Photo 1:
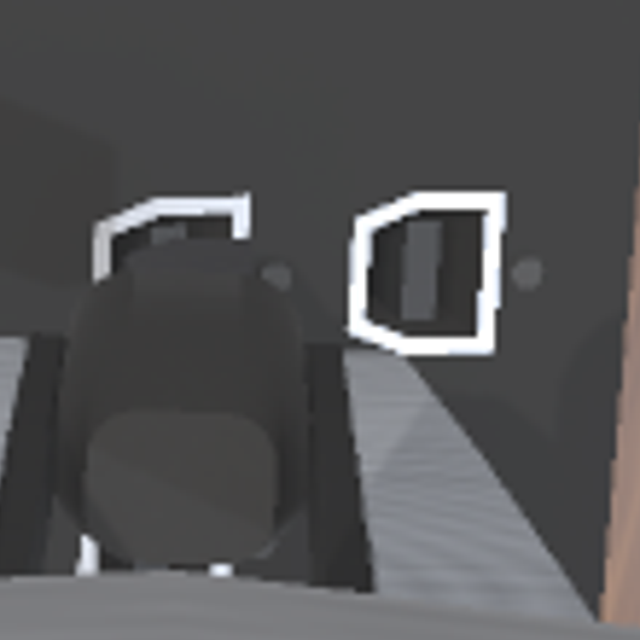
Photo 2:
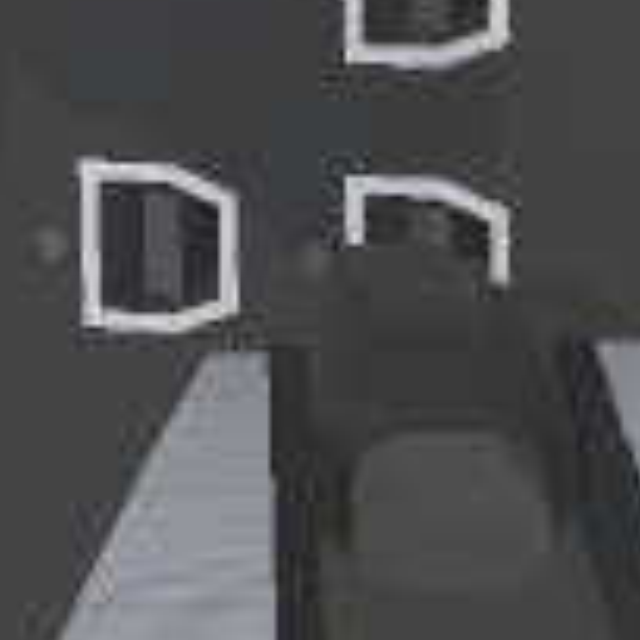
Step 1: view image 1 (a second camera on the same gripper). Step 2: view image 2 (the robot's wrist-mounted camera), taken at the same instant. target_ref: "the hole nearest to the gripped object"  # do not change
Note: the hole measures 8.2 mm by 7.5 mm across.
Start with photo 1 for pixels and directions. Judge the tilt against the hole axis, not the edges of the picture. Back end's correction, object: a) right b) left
a
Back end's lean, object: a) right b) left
b
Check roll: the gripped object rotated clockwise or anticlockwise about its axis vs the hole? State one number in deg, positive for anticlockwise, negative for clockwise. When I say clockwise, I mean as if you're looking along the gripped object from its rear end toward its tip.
1
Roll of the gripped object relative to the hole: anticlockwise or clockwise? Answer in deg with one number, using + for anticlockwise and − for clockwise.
1
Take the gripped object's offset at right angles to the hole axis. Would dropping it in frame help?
Yes
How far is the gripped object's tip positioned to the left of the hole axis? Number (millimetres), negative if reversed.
0.9
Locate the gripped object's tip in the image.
x=186, y=302
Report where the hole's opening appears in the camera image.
x=169, y=280
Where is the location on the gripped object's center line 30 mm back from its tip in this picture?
x=180, y=471
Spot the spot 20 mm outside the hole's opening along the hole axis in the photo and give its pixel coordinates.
x=266, y=379
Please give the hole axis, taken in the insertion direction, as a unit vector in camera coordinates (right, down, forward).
[-0.23, -0.24, 0.94]
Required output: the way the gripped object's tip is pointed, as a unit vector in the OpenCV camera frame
[0.05, -0.24, 0.97]
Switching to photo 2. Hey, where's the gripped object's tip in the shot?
x=415, y=310
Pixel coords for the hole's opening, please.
x=427, y=265
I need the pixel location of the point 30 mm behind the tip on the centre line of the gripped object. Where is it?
x=448, y=494
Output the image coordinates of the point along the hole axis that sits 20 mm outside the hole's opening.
x=341, y=369
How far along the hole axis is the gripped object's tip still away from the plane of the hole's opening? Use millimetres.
6.9 mm
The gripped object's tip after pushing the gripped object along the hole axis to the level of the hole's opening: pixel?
x=442, y=276
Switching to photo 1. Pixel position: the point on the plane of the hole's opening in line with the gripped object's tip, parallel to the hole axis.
x=155, y=271
